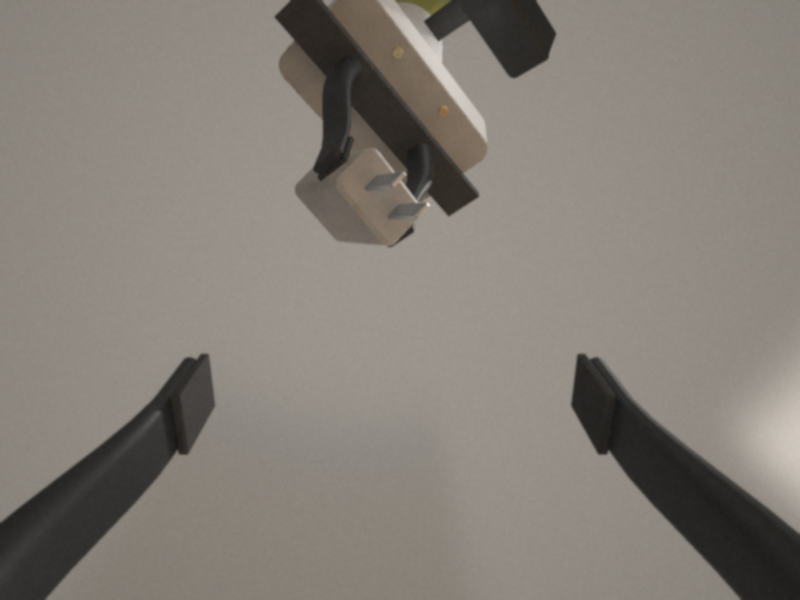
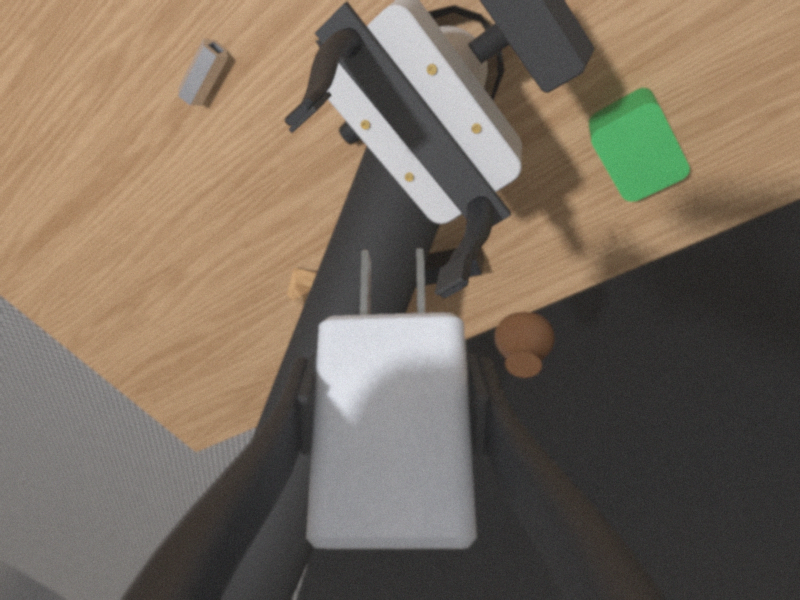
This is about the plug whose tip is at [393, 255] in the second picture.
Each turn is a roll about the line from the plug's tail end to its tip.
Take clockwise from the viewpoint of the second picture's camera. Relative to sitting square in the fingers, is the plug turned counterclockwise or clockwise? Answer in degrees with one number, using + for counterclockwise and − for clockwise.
+4
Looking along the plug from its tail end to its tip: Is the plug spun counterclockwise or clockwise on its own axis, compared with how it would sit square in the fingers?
Counterclockwise
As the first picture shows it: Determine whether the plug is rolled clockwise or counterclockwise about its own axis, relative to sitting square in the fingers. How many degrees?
Clockwise, 4°
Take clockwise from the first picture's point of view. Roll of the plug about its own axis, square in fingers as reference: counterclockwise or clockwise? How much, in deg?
Clockwise, 4°
